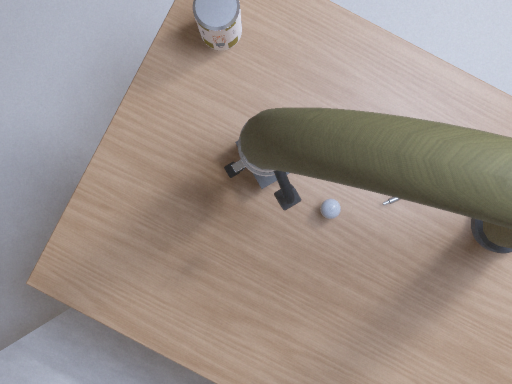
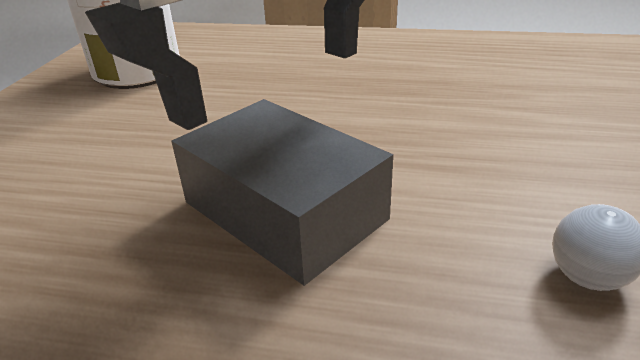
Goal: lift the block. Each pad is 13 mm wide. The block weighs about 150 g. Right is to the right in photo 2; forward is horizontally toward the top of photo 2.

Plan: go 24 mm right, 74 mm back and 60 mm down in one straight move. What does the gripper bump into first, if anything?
The block
